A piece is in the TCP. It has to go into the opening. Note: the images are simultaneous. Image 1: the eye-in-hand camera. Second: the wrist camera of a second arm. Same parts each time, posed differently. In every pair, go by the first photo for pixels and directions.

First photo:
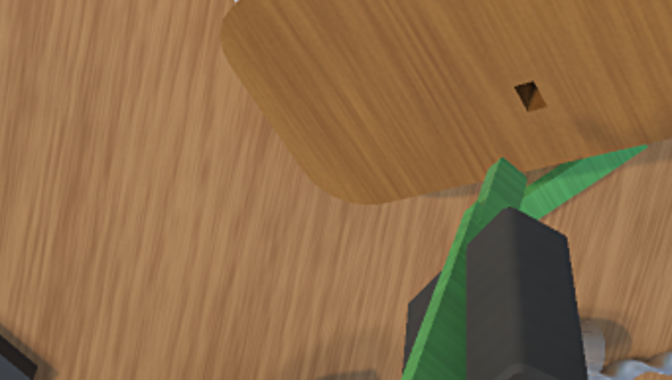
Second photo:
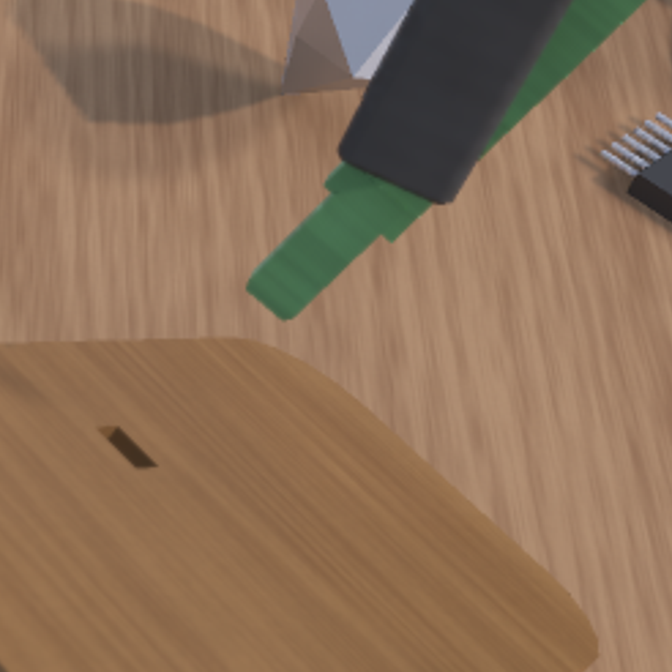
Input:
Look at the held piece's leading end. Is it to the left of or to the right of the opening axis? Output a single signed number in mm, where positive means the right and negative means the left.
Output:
-1.3
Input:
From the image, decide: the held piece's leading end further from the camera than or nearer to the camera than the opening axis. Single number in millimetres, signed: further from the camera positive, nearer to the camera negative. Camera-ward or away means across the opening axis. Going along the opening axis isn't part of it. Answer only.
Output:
-1.8
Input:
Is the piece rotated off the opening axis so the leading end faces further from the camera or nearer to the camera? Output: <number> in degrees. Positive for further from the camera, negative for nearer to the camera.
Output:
8
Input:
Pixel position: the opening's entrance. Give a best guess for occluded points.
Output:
[530, 96]
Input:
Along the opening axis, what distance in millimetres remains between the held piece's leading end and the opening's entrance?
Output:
18.9 mm

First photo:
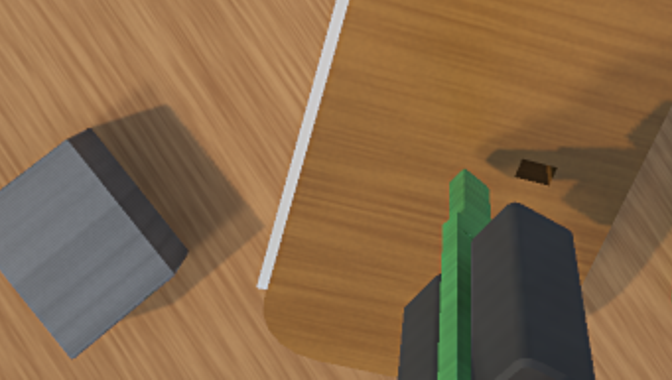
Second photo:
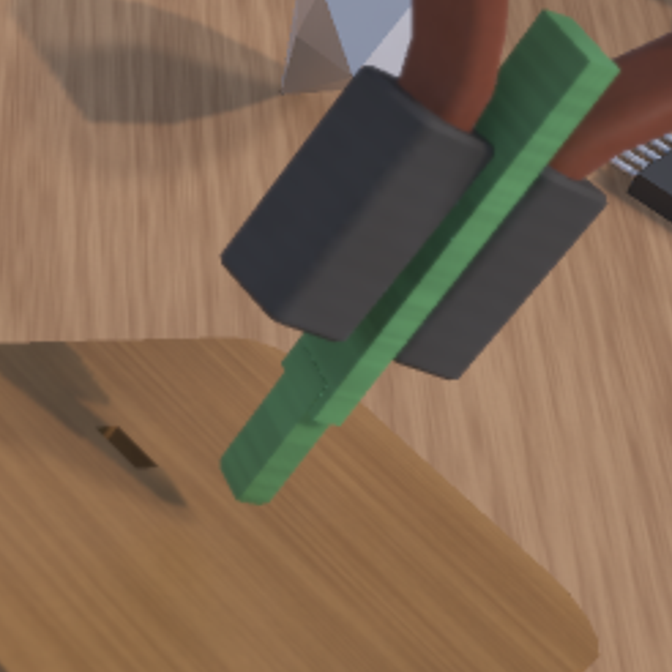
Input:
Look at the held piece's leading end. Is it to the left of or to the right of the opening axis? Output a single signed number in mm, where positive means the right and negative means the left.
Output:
-10.0
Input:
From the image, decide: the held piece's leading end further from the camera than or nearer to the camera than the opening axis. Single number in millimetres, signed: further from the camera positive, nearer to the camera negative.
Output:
-3.1
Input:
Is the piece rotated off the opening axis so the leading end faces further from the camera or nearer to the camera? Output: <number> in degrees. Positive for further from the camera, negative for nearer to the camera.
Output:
7
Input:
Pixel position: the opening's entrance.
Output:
[535, 172]
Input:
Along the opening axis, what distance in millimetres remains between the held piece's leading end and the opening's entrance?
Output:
4.6 mm

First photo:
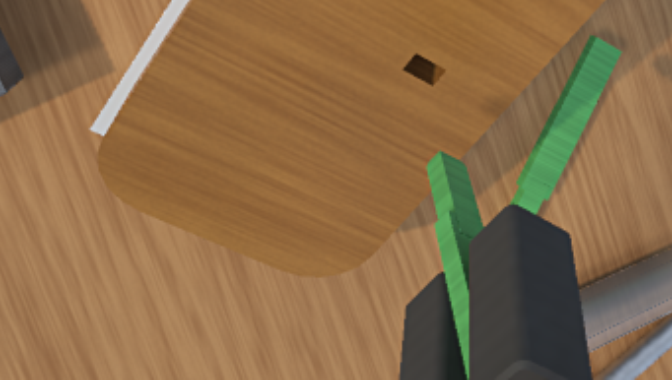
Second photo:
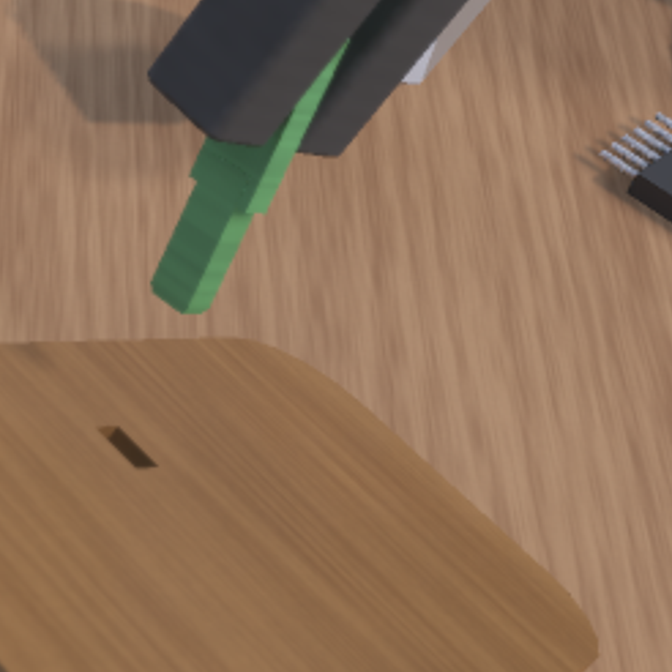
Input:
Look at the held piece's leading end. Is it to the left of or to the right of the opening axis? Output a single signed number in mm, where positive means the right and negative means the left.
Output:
2.9
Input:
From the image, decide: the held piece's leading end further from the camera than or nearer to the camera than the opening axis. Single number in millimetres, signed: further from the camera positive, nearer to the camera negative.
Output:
7.2
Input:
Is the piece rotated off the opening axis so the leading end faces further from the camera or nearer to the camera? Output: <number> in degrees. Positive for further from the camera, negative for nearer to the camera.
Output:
-2
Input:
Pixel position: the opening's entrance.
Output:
[424, 69]
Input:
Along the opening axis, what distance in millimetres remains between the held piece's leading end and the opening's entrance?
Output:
11.6 mm

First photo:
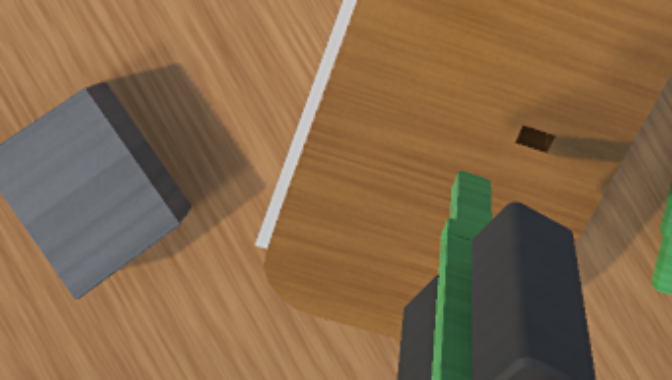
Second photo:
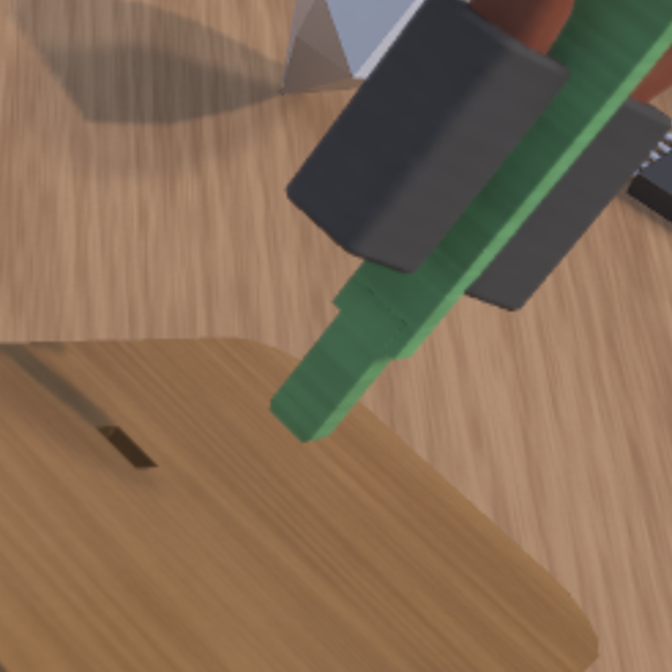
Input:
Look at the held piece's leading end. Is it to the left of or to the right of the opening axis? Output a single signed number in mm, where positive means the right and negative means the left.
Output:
-10.2
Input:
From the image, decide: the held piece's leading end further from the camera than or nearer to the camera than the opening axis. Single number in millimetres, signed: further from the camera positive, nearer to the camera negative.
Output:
-2.4
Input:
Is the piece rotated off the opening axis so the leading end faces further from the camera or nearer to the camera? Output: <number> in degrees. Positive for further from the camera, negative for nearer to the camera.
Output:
6
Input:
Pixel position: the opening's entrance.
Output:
[535, 139]
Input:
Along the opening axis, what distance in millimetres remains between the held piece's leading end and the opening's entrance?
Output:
11.6 mm

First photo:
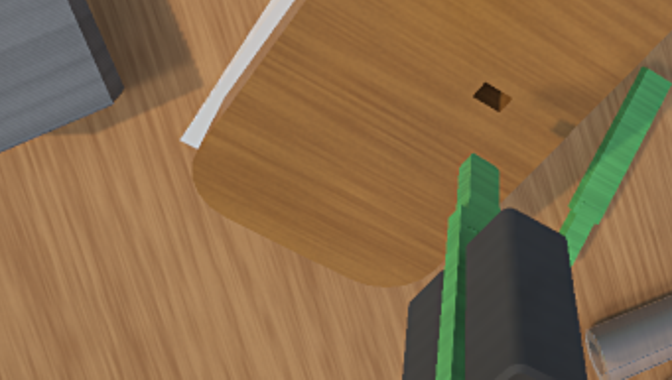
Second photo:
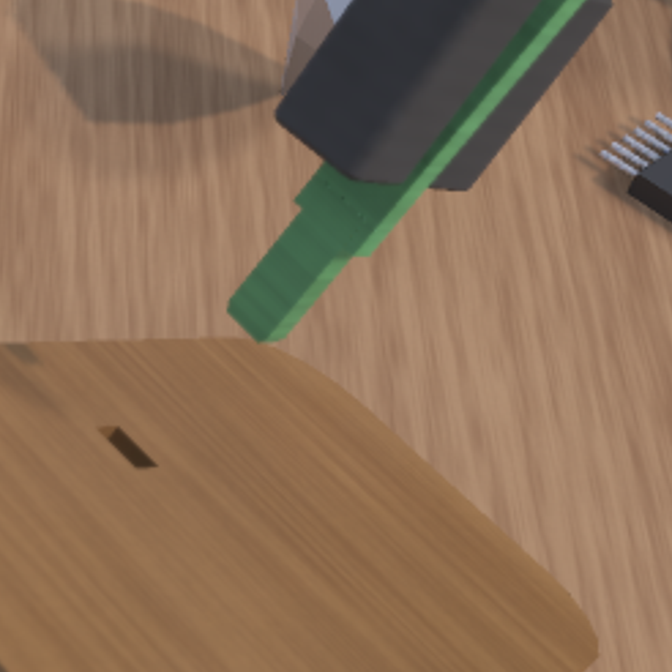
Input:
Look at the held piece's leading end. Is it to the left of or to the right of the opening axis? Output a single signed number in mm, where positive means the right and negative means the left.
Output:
-2.2
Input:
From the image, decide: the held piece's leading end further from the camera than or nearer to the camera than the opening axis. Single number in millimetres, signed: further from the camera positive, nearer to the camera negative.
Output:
-0.7
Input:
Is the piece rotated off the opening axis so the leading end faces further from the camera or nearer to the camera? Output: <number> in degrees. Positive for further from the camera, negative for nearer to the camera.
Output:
3
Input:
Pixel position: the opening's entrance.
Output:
[492, 97]
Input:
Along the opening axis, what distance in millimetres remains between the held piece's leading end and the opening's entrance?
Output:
16.0 mm
